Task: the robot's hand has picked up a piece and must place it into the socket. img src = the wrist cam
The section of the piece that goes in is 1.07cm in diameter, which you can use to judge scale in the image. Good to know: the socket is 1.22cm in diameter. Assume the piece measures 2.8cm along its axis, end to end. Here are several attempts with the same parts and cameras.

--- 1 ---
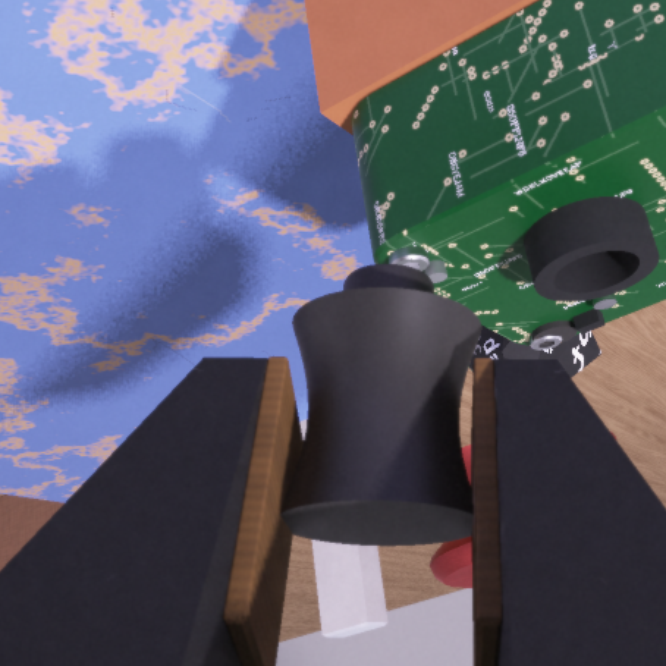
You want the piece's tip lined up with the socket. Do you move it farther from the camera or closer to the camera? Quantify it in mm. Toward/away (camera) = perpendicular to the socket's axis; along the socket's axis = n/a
20.5 mm farther

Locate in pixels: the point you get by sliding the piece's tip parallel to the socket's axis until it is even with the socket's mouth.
(383, 248)

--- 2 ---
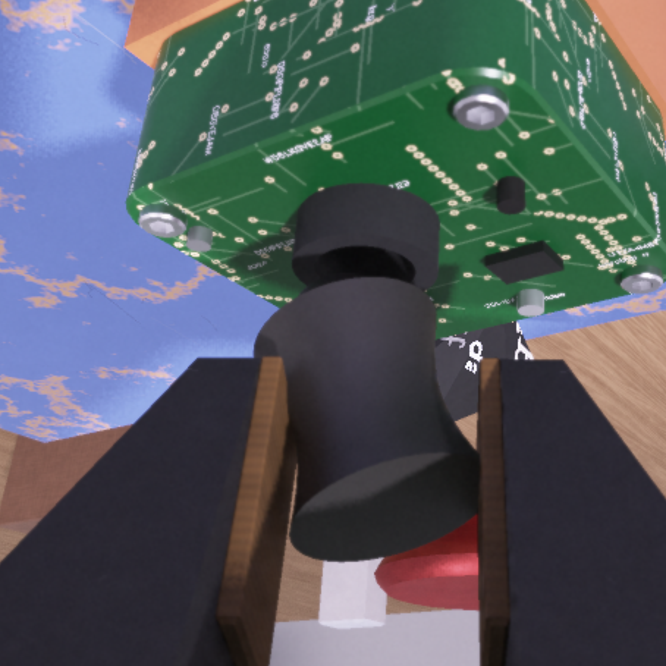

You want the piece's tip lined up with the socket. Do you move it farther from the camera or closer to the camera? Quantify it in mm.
2.0 mm closer

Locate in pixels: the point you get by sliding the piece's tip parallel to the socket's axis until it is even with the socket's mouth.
(338, 275)
